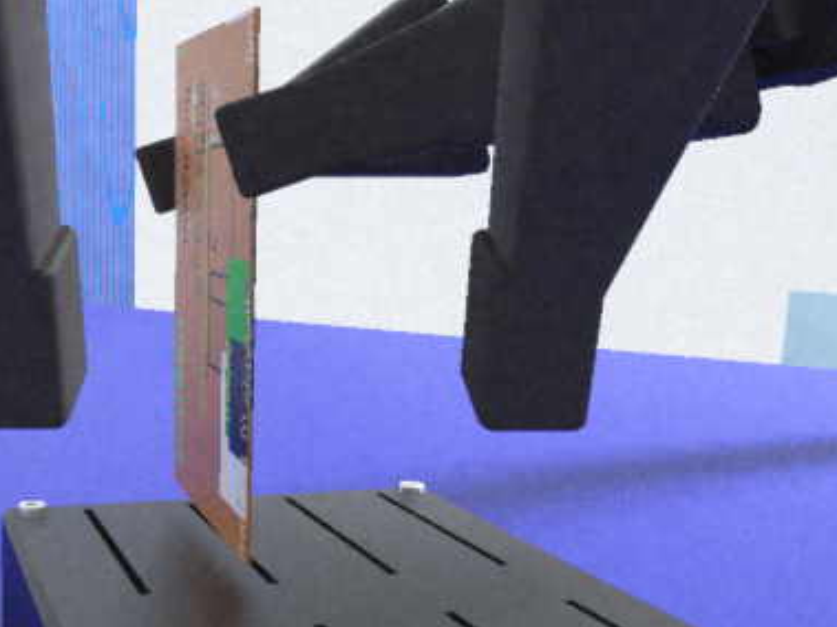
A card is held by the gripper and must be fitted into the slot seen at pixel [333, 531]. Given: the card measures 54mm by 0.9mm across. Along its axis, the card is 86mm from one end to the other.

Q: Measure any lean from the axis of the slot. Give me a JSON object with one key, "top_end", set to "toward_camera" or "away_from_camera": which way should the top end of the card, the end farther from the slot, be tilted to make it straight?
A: {"top_end": "away_from_camera"}

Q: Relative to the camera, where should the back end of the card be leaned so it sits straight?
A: Away from the camera

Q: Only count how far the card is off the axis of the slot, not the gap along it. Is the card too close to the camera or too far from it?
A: Too close

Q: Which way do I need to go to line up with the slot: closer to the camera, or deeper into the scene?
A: Deeper into the scene.

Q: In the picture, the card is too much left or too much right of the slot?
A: Too much left

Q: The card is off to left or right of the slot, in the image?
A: Left
